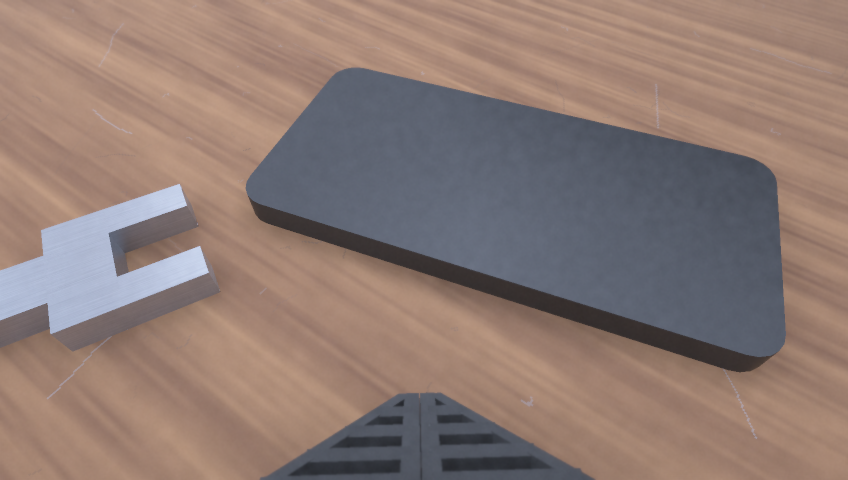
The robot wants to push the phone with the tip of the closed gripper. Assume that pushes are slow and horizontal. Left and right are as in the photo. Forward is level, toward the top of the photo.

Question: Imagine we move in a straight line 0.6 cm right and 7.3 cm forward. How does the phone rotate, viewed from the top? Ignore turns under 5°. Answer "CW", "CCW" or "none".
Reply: CW
